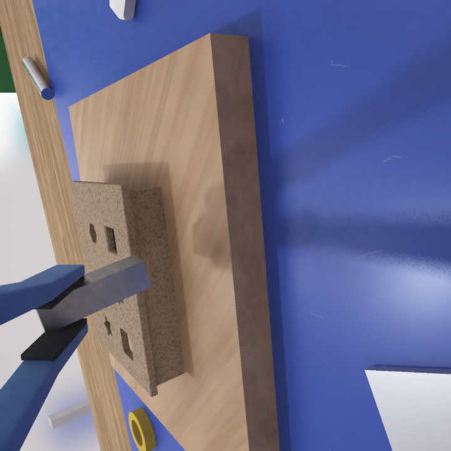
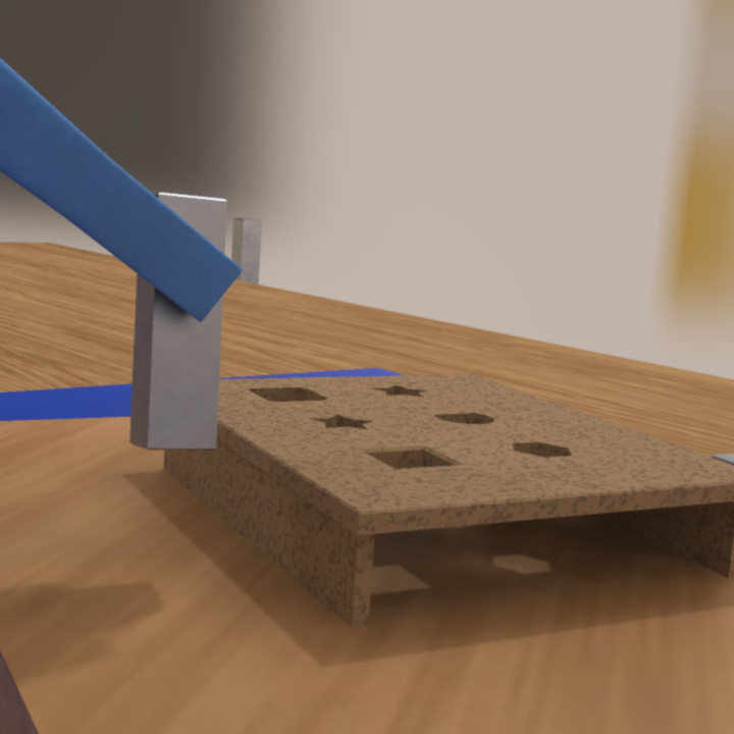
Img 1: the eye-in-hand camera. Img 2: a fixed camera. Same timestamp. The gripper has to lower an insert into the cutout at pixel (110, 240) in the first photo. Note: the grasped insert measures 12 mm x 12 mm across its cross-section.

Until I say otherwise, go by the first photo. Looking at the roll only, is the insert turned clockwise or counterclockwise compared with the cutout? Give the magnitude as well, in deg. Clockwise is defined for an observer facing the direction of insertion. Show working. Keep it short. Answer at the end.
Across its leading end, its midline runs from [139, 257] to [146, 282]
Matched to the cutout, that would run from [139, 257] to [147, 282]
So it's rolled about 2° clockwise
Answer: Clockwise, 2°
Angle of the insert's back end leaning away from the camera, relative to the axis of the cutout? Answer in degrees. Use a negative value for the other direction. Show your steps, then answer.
If it were straight, the insert would be seen about 69° from end-on
It's seen about 75° from end-on
Its back end leans 75 - 69 = 6° farther from the camera, so its leading end points closer to the camera
Answer: +6
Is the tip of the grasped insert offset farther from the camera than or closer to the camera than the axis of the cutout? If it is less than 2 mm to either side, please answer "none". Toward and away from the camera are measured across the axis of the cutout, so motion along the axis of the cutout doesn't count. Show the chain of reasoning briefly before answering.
The first photo: leading end at [143, 270], cutout at [110, 240]
The second photo: leading end at [172, 447], cutout at [410, 456]
Let g be the gap along the axis, d the offset away from the first photo's camera, and s the offset downward in the first photo
s ≈ 16.9 mm
In the first photo it looks -10.3 mm out along the axis: 0.95 g + 0.3 d - 0.01 s = -10.3
In the second photo it looks -41.4 mm across the axis (right is positive): 0.71 d - 0.71 s = -41.4
Solving: g = 2.4 mm, d = -41.4 mm
Answer: Closer
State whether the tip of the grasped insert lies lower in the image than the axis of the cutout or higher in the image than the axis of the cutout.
Lower
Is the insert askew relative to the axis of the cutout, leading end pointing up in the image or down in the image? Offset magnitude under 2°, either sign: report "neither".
Up
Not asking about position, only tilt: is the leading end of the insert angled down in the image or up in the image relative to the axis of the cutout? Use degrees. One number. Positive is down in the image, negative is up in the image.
-8
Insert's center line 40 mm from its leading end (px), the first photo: [46, 311]
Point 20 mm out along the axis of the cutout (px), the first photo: [70, 249]
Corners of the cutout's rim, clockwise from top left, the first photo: [104, 226], [113, 229], [117, 255], [108, 251]
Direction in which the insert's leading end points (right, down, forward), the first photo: [0.82, -0.34, 0.47]
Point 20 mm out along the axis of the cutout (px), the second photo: [419, 351]
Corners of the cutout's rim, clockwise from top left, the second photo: [362, 449], [423, 446], [460, 464], [396, 467]
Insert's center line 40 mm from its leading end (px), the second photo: [182, 217]
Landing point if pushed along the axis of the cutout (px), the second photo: [171, 460]
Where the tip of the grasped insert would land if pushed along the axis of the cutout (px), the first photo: [148, 268]
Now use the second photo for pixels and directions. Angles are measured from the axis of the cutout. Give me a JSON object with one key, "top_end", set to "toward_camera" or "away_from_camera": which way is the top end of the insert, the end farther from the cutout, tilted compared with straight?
{"top_end": "away_from_camera"}
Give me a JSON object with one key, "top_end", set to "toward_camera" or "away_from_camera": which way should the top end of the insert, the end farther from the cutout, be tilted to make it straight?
{"top_end": "toward_camera"}
